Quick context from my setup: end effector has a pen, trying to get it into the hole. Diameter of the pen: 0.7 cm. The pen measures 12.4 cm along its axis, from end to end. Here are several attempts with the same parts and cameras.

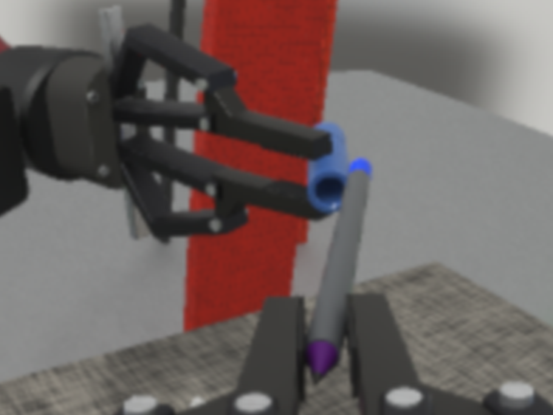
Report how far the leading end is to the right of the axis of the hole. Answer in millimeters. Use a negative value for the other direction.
11
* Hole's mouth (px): (330, 192)
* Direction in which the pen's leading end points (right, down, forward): [0.13, -0.40, 0.91]

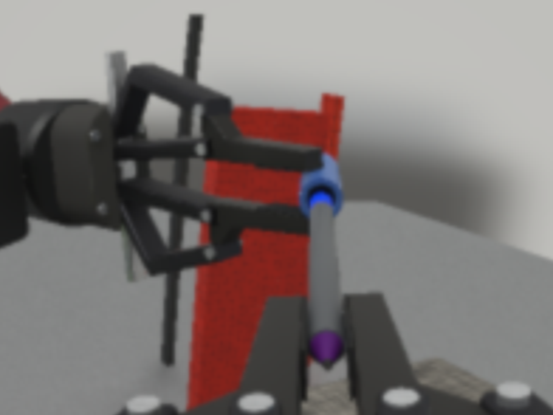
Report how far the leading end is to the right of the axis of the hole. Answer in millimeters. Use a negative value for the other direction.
0
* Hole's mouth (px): (321, 199)
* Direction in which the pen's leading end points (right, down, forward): [0.01, -0.30, 0.96]

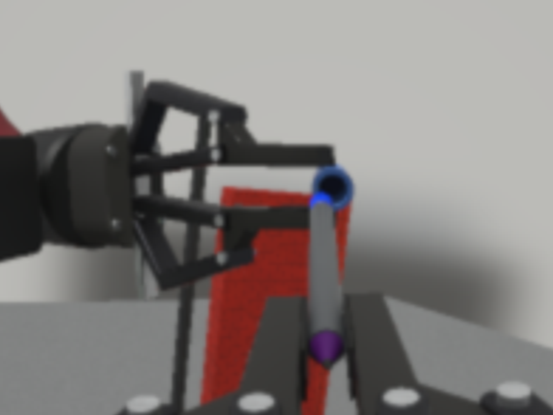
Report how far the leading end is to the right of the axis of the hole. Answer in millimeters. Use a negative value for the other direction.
-4
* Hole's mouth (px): (332, 189)
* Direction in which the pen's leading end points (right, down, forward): [0.01, -0.30, 0.96]

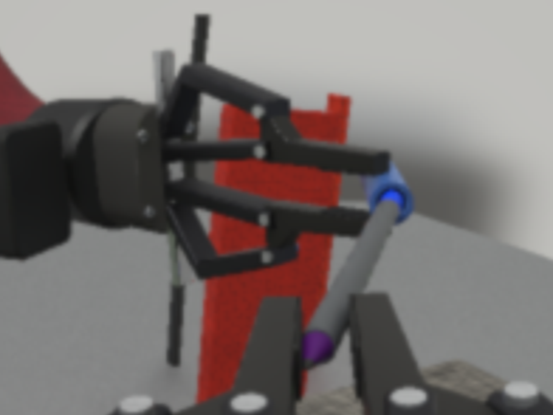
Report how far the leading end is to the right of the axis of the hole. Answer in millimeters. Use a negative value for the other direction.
0
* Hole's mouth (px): (391, 204)
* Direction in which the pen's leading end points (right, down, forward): [0.22, -0.30, 0.93]

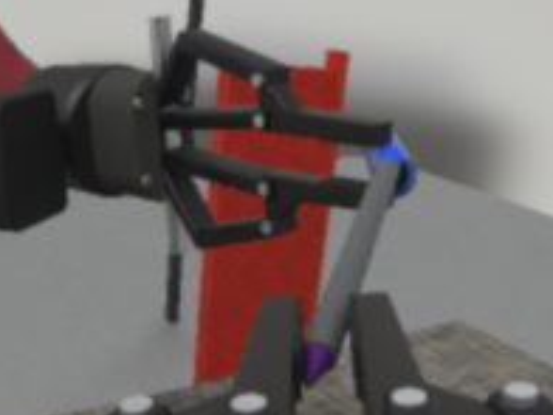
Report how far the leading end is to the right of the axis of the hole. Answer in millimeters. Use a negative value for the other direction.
-1
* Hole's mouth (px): (394, 176)
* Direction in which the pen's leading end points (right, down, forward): [0.22, -0.44, 0.87]

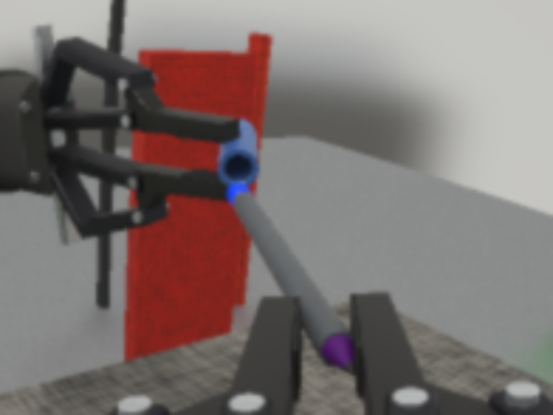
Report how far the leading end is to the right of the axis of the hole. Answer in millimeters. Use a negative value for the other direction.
0
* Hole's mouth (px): (238, 169)
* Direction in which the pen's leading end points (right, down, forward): [-0.24, -0.33, 0.91]

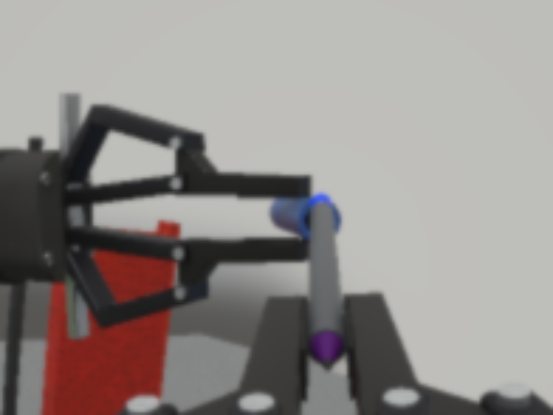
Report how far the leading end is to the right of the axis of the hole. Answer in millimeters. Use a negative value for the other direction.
-1
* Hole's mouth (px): (320, 220)
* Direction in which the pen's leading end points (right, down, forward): [0.01, -0.30, 0.96]
